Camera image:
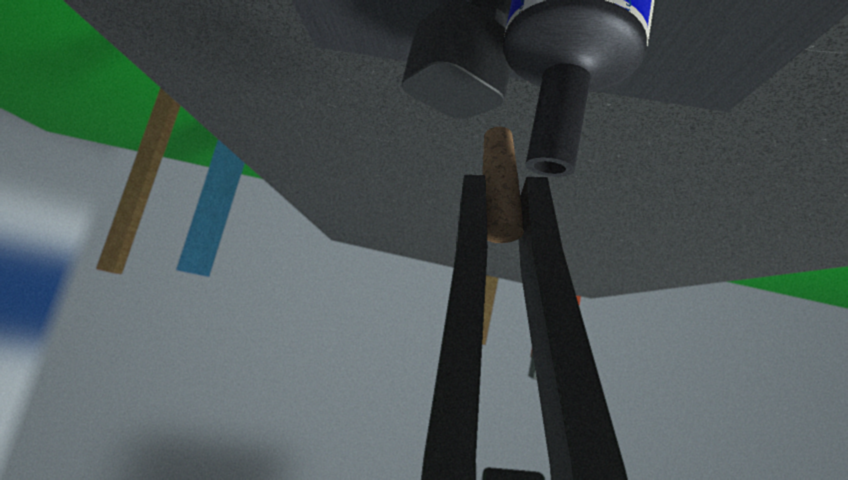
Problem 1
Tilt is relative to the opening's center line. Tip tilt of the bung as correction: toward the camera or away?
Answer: As correction, the tip should be tilted 17° toward the camera.
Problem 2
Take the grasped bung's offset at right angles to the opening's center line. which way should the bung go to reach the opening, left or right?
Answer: right
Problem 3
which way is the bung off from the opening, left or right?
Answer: left
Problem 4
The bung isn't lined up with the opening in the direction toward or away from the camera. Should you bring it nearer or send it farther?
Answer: Farther
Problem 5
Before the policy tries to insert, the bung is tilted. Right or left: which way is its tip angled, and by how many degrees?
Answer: Left, 12 degrees
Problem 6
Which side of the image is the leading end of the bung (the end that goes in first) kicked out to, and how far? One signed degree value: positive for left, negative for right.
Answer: 12°
